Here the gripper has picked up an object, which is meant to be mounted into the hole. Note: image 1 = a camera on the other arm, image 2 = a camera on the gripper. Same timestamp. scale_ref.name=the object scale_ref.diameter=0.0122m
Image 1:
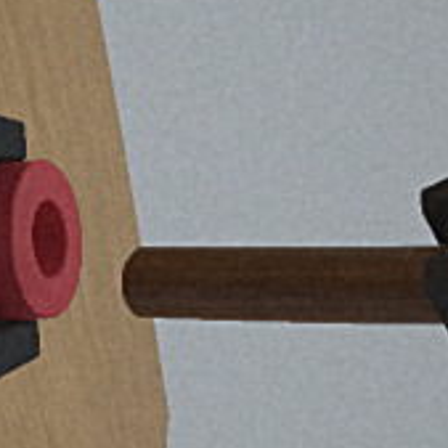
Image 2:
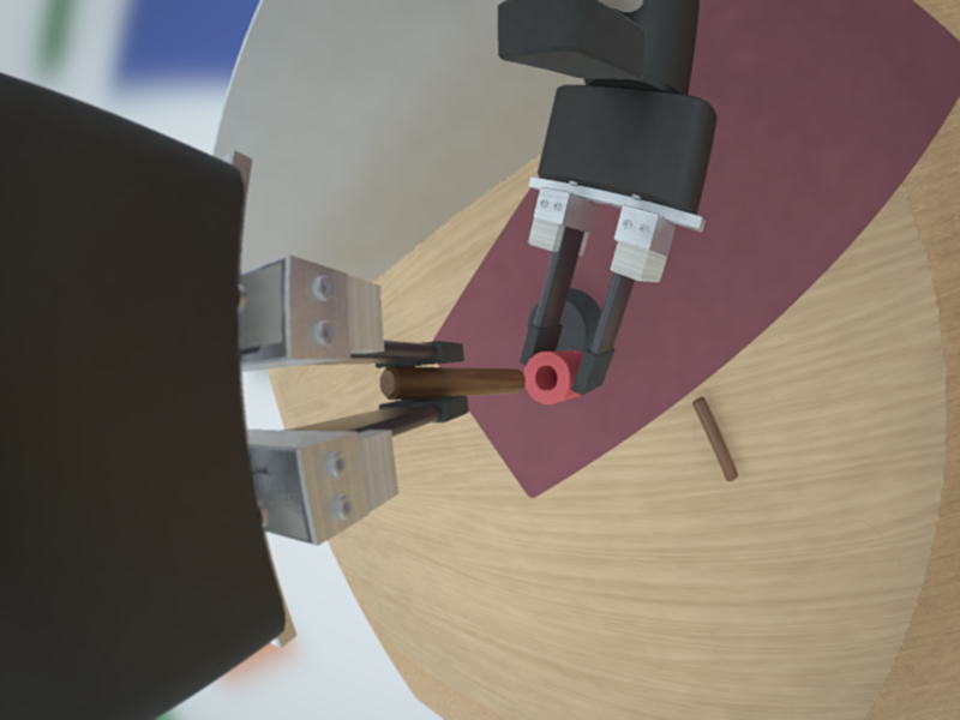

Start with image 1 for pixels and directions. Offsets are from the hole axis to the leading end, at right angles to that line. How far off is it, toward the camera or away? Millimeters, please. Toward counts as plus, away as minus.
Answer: -5 mm
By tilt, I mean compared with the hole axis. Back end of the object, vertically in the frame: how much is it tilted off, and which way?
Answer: 3.0°, down
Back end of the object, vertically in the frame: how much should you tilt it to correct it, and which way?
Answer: 3.0°, up
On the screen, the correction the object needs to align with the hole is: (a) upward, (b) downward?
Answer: (a) upward
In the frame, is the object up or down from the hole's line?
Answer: It's down from the line in the frame.
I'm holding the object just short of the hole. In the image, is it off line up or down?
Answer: down
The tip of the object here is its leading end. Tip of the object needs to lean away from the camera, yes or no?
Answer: No
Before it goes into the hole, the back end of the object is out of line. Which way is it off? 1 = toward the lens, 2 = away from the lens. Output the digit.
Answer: 1
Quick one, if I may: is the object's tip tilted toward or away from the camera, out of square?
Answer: Away
